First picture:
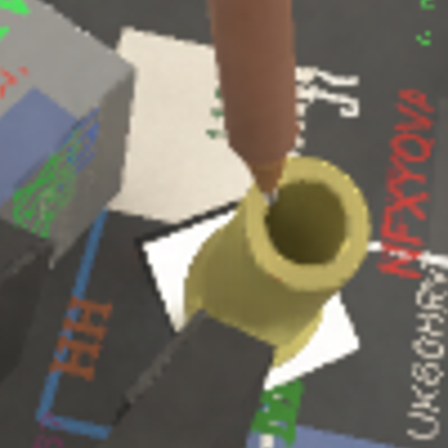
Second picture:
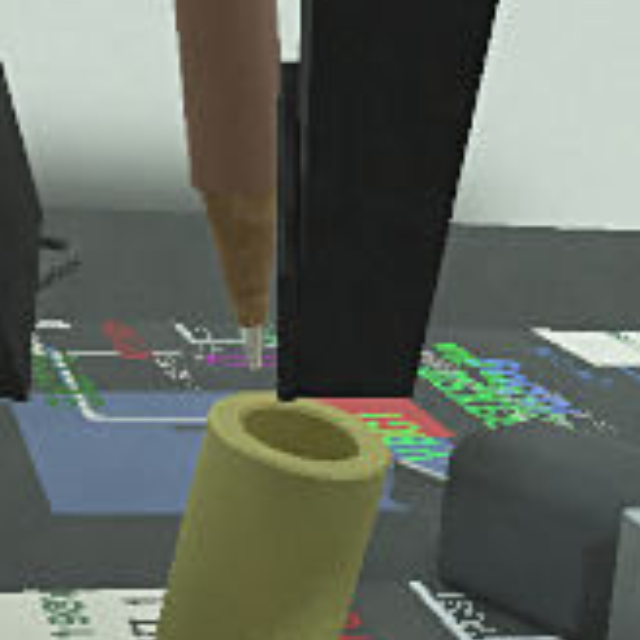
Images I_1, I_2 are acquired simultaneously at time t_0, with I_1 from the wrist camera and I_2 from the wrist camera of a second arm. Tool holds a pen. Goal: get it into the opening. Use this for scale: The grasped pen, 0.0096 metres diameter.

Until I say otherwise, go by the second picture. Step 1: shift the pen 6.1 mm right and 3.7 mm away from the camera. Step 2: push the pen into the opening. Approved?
No. Swing the pen's back end 18 deg right, pivoting on its leading end. Then make that move, and guide it straight in.
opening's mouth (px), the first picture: x=307, y=221
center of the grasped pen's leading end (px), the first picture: x=270, y=202
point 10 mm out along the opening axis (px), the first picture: x=325, y=197
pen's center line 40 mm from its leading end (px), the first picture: x=253, y=40
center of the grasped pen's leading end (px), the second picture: x=255, y=368
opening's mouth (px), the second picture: x=301, y=430
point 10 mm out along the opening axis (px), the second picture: x=325, y=342
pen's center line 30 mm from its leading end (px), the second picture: x=231, y=69
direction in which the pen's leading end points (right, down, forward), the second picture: [0.07, 0.95, 0.31]
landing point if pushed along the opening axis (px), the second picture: x=240, y=429
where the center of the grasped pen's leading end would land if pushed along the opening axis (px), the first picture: x=259, y=218
